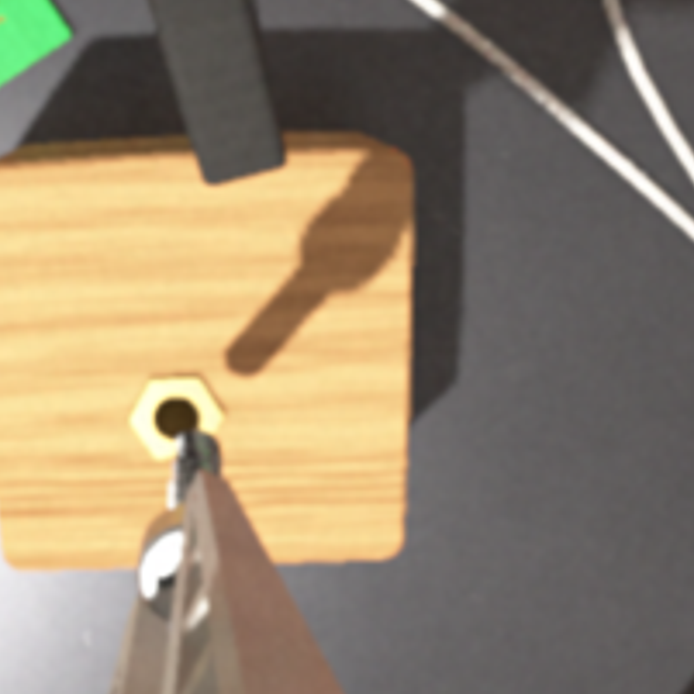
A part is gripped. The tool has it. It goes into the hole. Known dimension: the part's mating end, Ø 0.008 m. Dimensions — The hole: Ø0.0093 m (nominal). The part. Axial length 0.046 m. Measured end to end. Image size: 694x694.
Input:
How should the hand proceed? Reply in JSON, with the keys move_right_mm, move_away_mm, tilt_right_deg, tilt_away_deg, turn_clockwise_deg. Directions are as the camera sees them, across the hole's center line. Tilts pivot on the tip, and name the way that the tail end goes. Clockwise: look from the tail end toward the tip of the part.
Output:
{"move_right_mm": -3.9, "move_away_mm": 1.3, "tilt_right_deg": 0, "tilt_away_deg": 0, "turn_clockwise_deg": 0}
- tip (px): (197, 449)
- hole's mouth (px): (176, 418)
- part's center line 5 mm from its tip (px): (197, 460)
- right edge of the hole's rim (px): (201, 419)
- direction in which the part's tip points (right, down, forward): [-0.01, -0.41, 0.91]
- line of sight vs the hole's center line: 19.2°
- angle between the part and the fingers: 0.0°
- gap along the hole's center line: 18.9 mm
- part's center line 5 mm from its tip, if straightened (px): (197, 460)
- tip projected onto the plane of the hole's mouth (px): (198, 413)
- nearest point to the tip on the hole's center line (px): (173, 456)
